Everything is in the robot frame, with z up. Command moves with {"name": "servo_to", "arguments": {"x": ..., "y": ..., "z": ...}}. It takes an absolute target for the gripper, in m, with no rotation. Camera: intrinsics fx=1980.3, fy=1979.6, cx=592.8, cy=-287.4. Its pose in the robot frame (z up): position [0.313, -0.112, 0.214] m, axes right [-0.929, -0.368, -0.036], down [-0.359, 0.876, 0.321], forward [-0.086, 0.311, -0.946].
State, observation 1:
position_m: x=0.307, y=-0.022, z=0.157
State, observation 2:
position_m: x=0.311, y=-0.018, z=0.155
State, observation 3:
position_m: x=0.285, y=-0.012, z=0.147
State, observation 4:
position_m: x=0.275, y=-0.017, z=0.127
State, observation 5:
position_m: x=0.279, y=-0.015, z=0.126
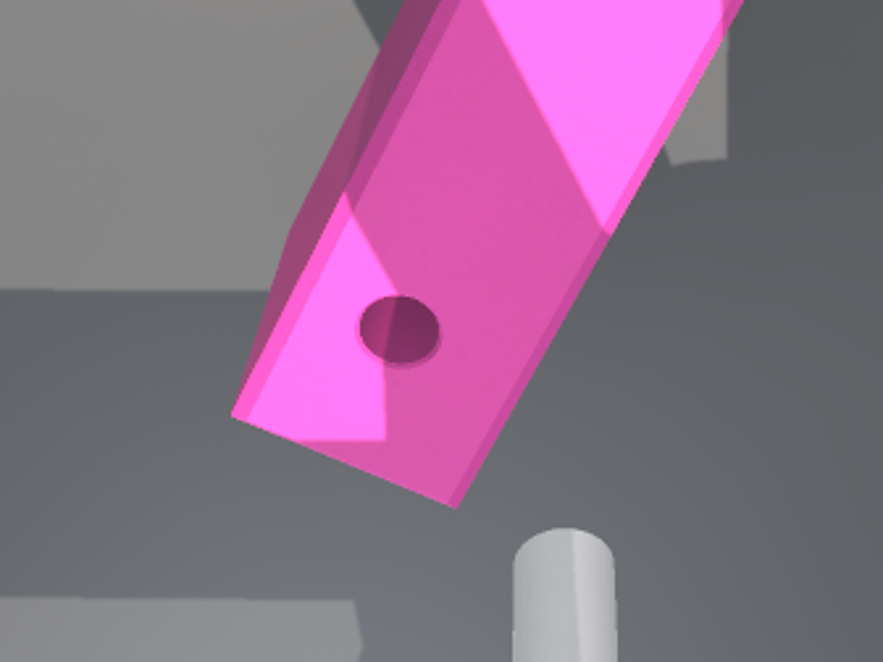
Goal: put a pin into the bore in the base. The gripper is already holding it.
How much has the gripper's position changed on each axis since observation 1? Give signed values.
x=-0.028, y=0.007, z=-0.031
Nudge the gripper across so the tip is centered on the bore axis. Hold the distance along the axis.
{"name": "servo_to", "arguments": {"x": 0.290, "y": 0.004, "z": 0.126}}
